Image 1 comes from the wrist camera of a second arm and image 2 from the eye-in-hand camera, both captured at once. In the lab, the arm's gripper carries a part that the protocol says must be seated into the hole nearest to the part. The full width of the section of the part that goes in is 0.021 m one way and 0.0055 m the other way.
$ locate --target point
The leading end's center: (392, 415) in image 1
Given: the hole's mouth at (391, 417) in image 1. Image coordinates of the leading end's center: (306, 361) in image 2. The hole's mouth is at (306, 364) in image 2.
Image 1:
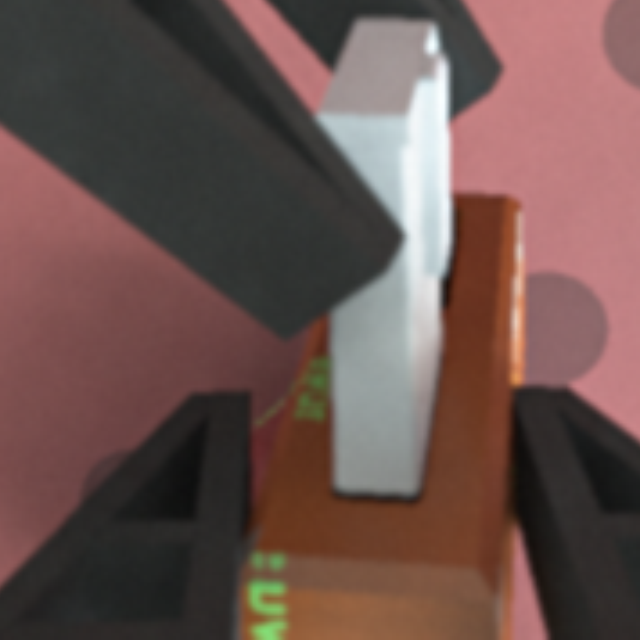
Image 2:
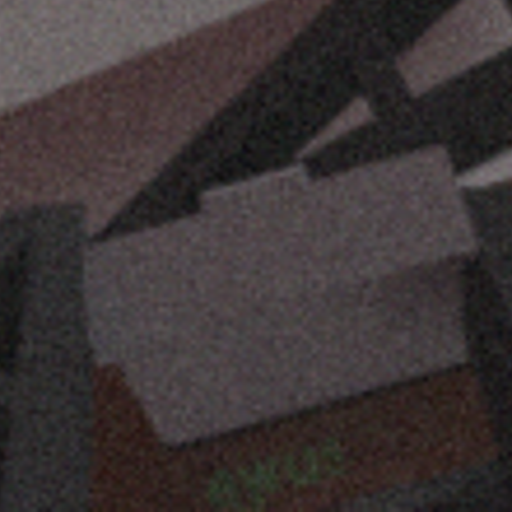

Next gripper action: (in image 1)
It's lined up and straight, so slide it straight in.

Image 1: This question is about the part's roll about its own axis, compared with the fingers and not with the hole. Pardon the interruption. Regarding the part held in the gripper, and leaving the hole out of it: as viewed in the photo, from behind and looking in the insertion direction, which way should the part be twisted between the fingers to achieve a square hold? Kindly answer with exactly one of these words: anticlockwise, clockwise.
clockwise

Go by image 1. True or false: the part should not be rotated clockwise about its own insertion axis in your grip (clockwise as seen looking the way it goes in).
False
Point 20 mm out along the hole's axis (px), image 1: (382, 151)
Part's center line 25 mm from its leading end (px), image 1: (381, 79)
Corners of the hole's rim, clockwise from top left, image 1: (366, 345), (443, 348), (421, 505), (329, 499)
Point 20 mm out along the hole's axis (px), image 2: (283, 281)
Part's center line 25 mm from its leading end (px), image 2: (273, 255)
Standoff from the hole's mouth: 0.2 mm
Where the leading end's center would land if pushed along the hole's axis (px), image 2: (306, 362)
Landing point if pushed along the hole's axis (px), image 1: (392, 418)
